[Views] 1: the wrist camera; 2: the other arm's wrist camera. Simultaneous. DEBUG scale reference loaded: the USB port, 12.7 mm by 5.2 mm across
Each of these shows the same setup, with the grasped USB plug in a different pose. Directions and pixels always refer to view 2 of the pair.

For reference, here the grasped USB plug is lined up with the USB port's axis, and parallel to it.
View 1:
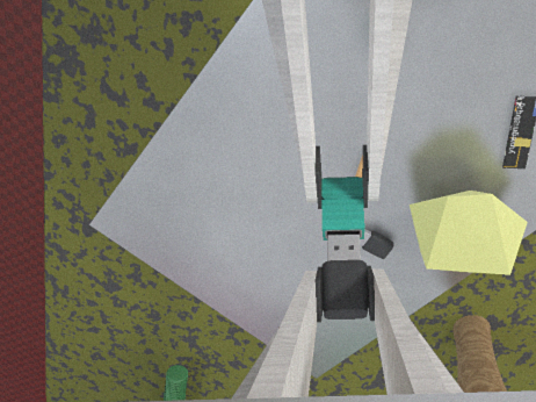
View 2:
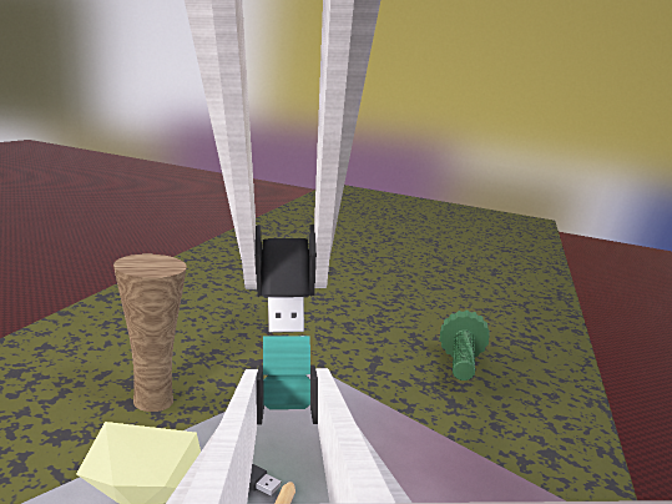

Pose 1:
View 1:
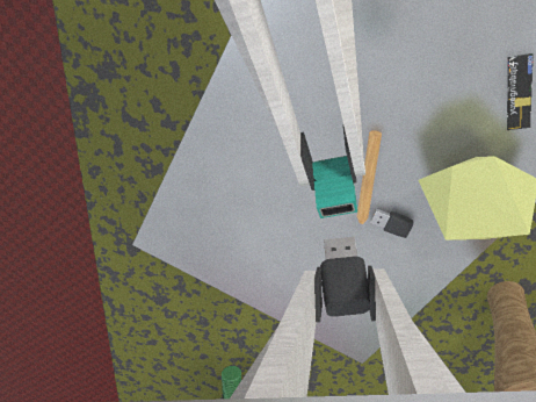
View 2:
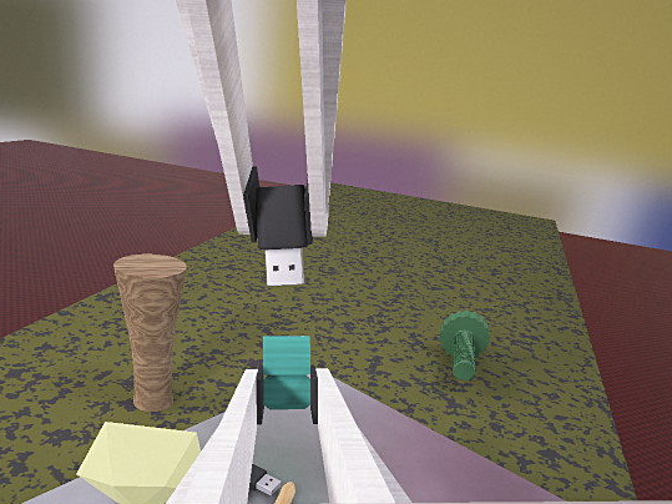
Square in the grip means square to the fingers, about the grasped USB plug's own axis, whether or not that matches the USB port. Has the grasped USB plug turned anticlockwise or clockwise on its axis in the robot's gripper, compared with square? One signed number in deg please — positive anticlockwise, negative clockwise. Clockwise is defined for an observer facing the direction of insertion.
1

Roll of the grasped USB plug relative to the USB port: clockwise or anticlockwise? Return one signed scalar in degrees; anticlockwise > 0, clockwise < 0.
-9

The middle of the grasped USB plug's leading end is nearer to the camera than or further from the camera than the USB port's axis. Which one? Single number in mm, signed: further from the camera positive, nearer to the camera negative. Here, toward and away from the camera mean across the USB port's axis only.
-4.1

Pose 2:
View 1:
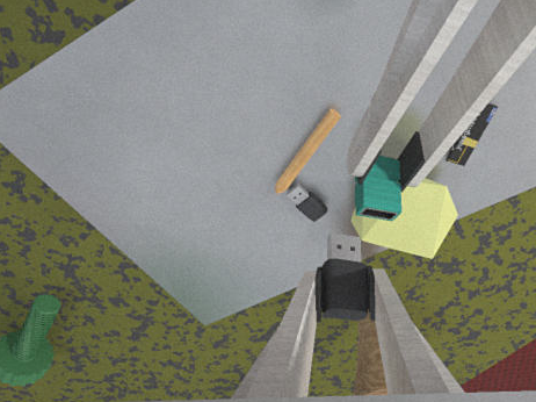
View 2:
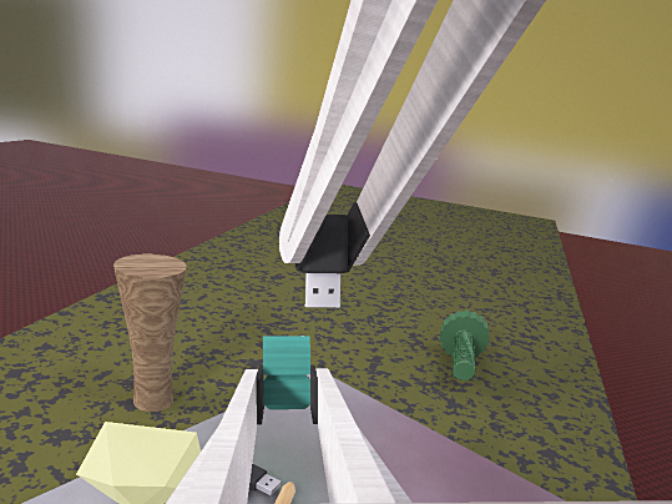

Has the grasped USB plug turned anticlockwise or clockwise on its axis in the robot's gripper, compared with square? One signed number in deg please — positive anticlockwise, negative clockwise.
-21

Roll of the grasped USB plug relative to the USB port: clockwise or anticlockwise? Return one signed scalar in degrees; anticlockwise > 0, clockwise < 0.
1

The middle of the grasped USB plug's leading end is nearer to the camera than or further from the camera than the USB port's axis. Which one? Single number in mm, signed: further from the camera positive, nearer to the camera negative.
5.0

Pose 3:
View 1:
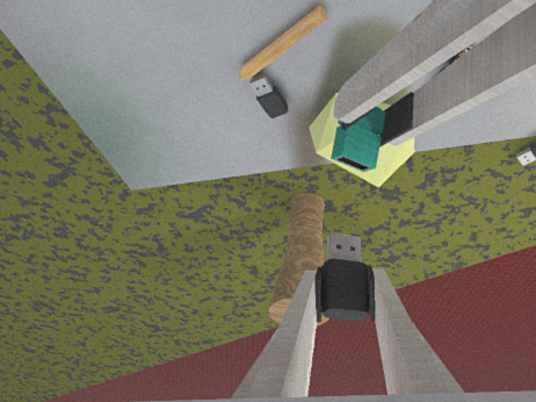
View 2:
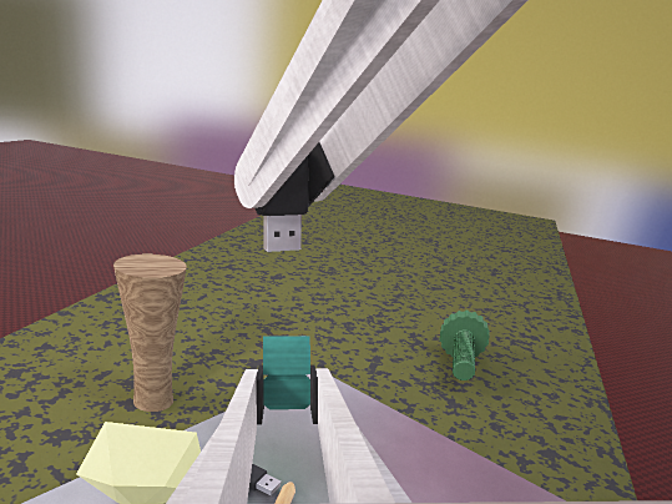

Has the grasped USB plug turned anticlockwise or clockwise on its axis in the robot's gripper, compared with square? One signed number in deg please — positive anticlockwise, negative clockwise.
-18

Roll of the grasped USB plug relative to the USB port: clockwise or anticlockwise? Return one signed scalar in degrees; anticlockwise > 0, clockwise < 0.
17

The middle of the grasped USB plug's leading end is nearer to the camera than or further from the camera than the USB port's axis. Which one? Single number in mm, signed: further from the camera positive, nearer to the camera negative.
-1.2
